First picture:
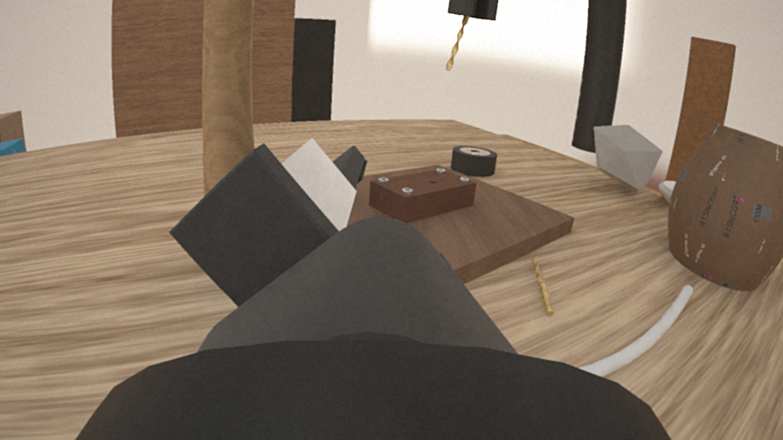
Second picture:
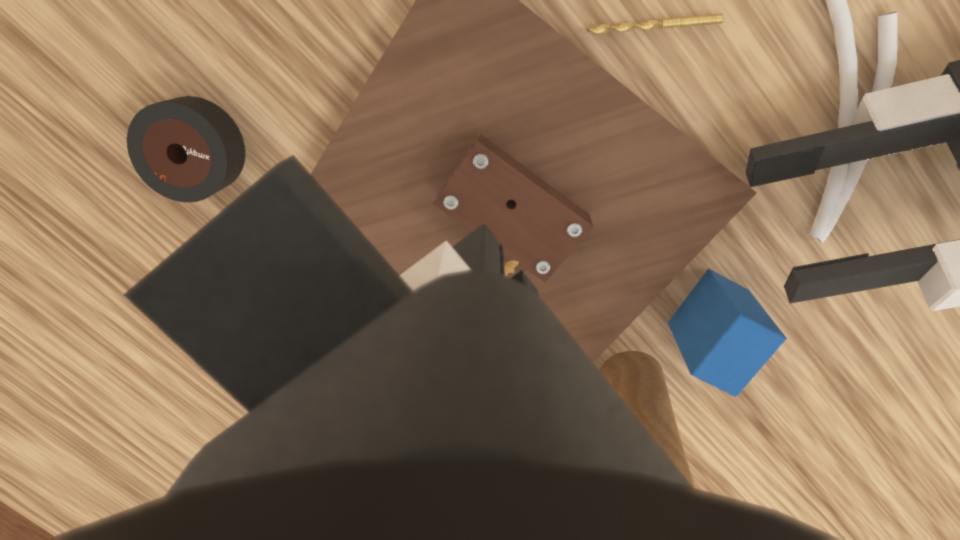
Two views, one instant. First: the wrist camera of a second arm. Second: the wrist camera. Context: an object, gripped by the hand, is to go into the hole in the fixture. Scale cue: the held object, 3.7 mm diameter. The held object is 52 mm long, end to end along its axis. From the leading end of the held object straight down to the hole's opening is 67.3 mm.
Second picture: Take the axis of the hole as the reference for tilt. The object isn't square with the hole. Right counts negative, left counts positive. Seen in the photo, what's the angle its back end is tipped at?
11.6°

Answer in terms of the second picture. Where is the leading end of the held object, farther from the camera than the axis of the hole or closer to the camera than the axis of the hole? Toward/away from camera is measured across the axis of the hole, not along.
Closer

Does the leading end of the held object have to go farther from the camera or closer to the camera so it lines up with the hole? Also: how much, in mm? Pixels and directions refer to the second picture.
Farther, 2.3 mm

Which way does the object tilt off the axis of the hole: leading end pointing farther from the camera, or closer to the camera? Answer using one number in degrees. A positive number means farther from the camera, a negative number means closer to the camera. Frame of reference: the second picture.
+11.6
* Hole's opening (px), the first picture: (433, 182)
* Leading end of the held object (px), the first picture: (447, 70)
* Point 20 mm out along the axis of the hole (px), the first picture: (436, 150)
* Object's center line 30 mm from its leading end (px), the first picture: (464, 21)
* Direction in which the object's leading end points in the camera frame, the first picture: [-0.32, 0.91, 0.25]
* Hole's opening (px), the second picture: (511, 204)
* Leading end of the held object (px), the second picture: (513, 264)
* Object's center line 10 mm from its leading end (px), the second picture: (505, 270)
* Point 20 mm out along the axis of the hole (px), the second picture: (509, 220)
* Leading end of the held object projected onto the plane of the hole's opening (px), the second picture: (517, 199)
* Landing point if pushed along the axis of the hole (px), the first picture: (435, 184)

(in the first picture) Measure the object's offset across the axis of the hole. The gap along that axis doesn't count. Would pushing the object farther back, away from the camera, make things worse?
No

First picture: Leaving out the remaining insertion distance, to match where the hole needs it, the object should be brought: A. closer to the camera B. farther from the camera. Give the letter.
B
